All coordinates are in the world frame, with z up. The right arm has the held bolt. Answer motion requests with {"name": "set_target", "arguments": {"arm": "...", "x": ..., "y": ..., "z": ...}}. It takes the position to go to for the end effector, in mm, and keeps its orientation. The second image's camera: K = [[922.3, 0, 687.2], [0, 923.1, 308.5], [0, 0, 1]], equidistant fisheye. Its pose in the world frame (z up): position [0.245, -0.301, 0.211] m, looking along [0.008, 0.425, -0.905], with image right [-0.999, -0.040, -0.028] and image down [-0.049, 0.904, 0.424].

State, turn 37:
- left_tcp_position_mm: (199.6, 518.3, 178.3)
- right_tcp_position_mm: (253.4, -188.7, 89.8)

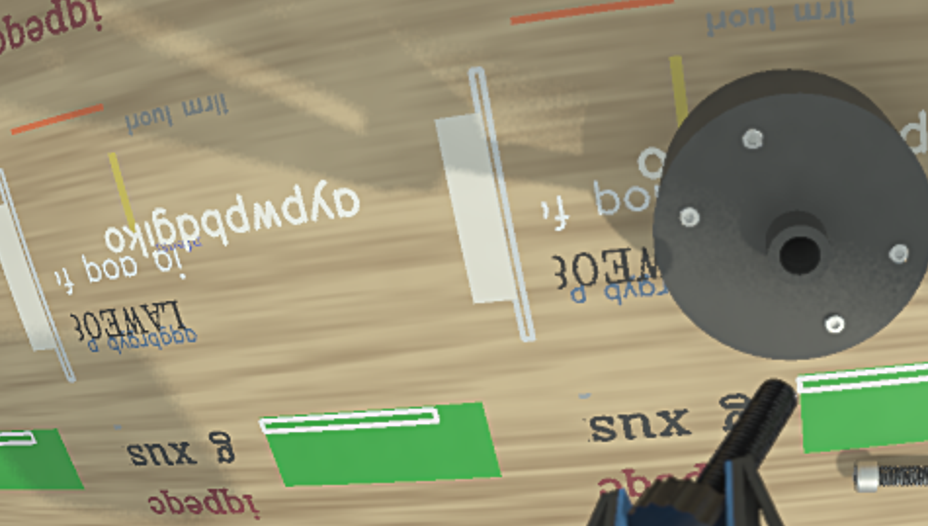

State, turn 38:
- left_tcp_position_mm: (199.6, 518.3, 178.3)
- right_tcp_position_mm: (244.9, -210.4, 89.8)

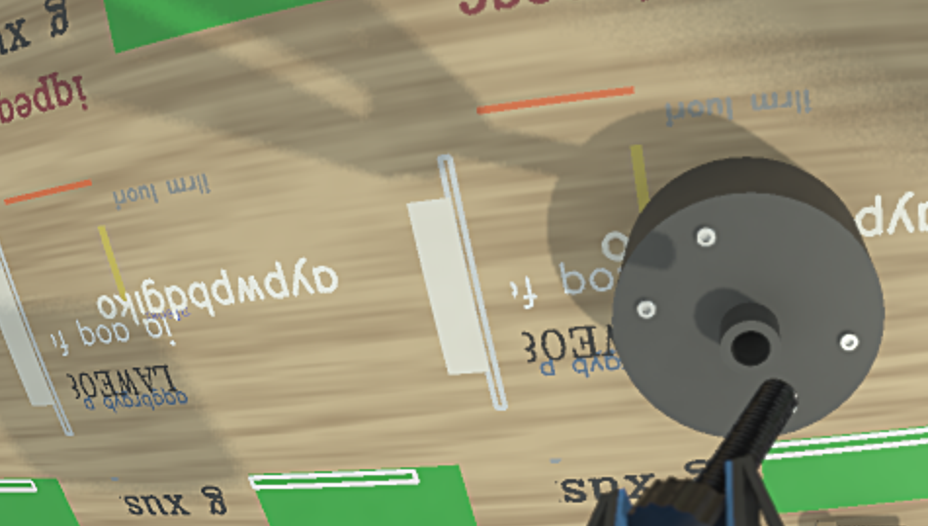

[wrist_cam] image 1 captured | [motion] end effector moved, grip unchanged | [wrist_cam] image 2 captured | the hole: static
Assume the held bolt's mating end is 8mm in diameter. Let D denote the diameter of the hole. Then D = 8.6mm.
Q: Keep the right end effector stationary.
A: {"name": "set_target", "arguments": {"arm": "right", "x": 244.9, "y": -210.4, "z": 89.8}}

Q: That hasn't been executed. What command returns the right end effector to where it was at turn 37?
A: {"name": "set_target", "arguments": {"arm": "right", "x": 253.4, "y": -188.7, "z": 89.8}}
